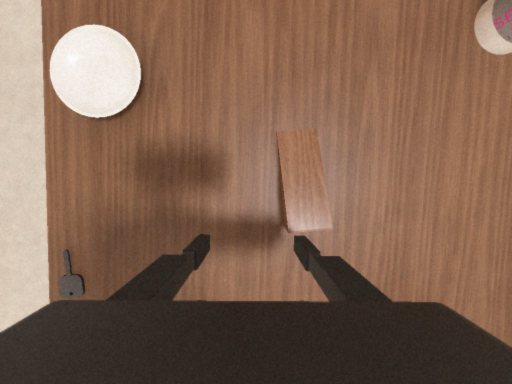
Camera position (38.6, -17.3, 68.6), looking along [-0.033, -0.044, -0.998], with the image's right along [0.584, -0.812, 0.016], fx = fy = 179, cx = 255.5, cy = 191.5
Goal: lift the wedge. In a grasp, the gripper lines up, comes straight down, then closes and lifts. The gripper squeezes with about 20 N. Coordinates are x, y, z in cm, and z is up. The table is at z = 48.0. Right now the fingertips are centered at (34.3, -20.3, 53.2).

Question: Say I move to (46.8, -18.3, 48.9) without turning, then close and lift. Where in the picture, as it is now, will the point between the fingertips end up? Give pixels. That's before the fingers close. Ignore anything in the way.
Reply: (304, 126)

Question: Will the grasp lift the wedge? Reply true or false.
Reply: false
